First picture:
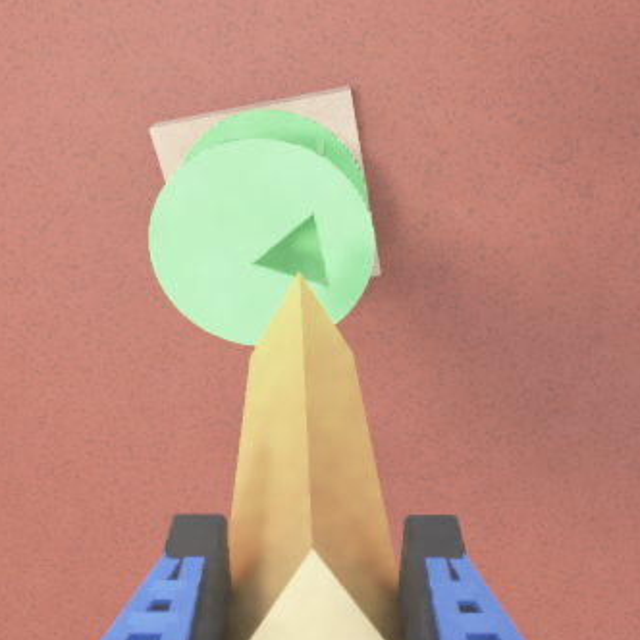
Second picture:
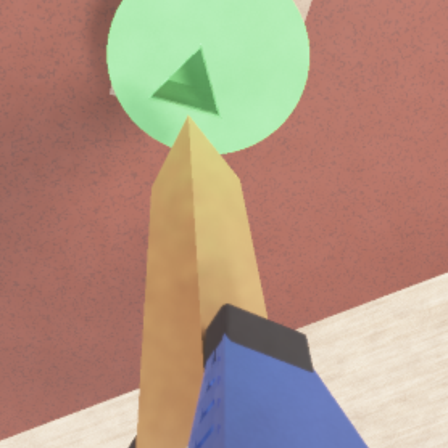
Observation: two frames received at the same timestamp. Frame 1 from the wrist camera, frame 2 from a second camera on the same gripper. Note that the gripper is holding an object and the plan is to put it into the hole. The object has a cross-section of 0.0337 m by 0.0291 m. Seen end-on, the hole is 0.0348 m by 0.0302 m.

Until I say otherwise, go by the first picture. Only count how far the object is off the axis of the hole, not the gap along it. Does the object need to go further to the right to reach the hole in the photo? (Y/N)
N

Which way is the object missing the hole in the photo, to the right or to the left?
It's missing it to the right.

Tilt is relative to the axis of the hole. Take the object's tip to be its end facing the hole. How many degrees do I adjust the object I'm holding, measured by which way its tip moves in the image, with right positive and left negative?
2°

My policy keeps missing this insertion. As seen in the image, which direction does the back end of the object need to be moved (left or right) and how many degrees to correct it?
Left, 2 degrees

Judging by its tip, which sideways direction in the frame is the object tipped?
Left

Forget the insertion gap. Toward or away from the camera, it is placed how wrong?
Too much toward the camera

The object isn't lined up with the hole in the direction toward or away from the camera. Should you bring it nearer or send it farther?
Farther

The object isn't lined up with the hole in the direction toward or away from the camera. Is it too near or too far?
Too near

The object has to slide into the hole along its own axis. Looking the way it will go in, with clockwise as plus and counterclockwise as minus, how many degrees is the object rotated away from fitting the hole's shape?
-20°

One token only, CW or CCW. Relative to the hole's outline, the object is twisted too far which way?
CCW

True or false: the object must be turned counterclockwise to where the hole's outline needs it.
False

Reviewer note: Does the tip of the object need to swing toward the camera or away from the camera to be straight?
The tip needs to swing 6° toward the camera.

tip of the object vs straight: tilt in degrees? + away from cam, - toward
+6°
